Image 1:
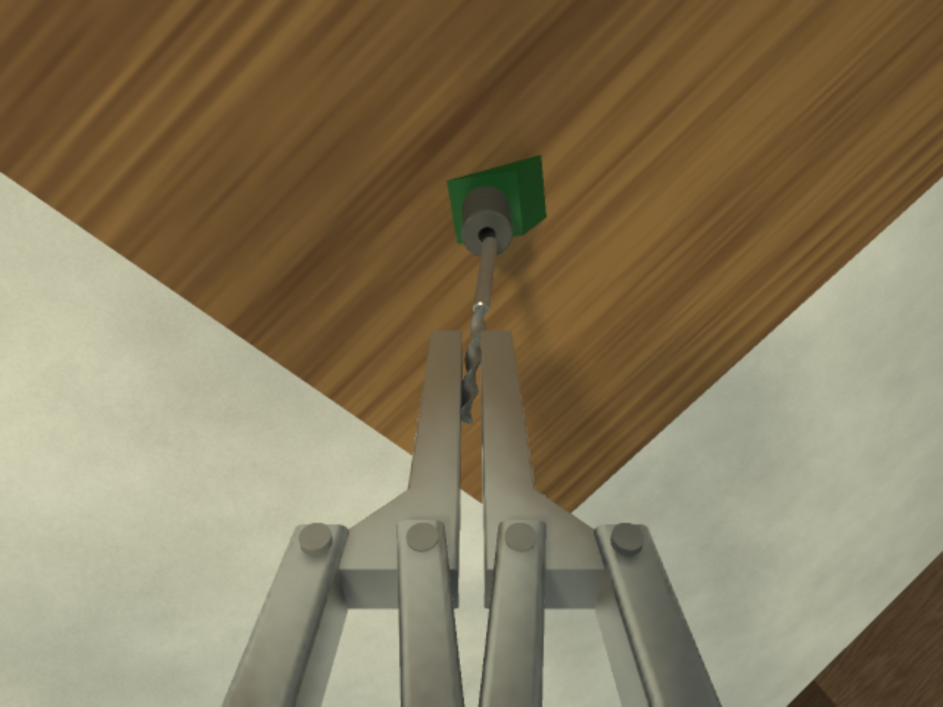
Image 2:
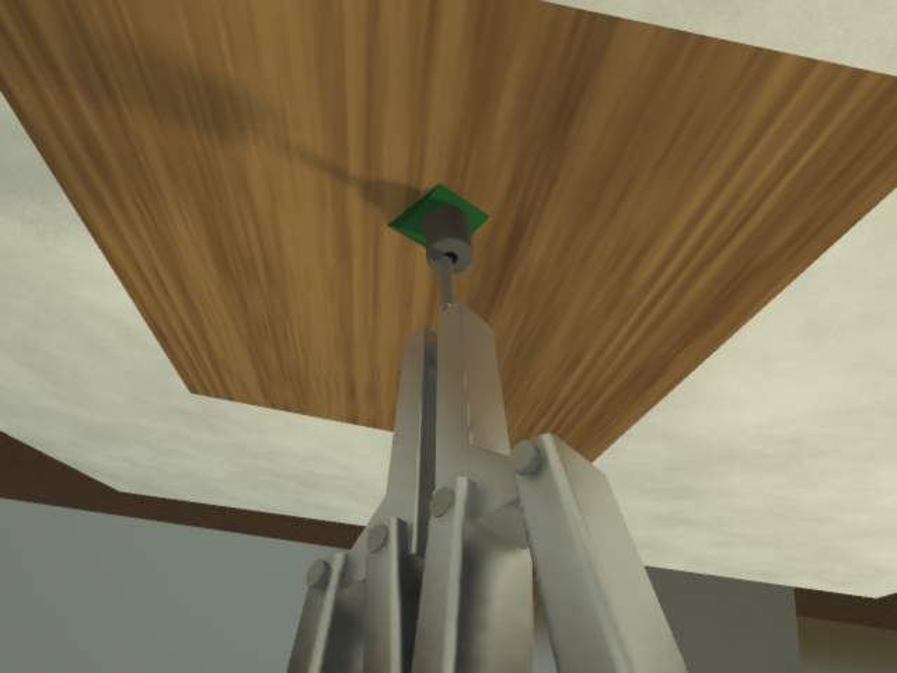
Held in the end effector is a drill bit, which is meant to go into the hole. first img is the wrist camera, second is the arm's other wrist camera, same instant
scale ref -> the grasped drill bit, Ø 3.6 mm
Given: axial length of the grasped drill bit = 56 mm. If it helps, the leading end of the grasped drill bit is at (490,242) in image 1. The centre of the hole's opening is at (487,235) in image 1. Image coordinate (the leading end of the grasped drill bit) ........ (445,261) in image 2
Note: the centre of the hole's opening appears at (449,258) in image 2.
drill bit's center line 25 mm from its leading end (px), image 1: (480,309)
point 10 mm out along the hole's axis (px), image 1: (487,253)
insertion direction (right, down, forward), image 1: [0.00, -0.57, 0.82]
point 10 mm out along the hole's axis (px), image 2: (452,282)
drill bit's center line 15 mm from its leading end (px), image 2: (446,289)
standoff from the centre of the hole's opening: 0.2 cm
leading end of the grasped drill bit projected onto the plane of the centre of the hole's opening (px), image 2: (444,257)
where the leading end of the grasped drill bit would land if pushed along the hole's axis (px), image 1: (490,239)
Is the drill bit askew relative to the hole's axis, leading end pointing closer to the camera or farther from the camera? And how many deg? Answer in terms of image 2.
11.7° farther
